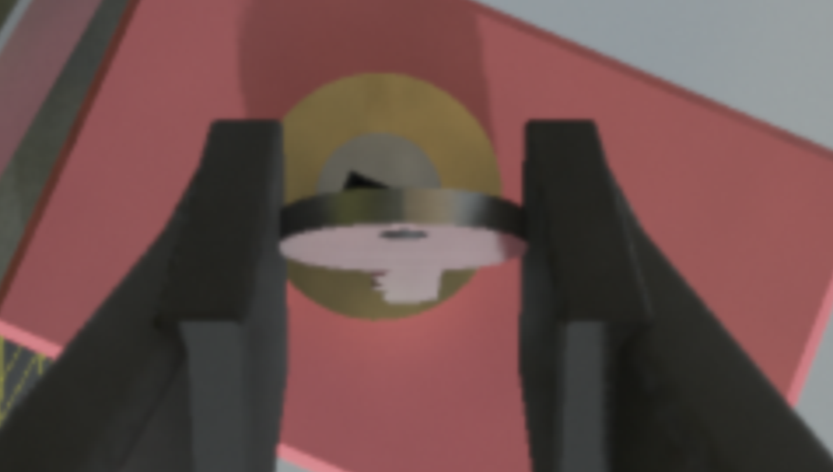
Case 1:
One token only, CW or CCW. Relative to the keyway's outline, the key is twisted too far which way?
CCW

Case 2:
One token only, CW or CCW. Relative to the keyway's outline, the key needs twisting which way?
CW

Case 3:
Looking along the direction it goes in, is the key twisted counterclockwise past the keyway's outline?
Yes.

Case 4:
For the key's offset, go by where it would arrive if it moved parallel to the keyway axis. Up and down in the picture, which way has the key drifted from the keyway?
Down

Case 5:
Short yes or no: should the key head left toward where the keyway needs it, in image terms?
Yes

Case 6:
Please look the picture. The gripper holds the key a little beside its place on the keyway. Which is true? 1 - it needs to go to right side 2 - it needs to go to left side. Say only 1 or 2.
2

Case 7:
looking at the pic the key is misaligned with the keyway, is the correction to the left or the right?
to the left

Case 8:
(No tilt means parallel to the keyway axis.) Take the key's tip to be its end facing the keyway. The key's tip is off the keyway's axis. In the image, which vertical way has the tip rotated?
Down

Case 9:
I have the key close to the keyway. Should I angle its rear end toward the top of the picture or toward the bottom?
Bottom
